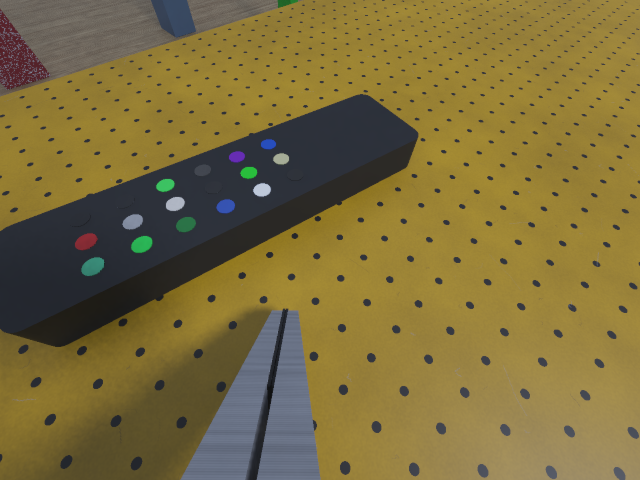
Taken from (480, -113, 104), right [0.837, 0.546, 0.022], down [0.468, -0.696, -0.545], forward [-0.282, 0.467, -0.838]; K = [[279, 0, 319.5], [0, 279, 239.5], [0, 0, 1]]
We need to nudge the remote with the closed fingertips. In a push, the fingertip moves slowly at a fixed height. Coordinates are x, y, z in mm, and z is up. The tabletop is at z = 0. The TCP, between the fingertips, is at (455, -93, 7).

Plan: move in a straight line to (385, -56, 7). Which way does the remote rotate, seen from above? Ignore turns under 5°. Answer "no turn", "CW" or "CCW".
CW

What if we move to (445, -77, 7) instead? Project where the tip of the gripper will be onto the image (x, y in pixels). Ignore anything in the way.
(290, 270)

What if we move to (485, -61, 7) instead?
(400, 292)
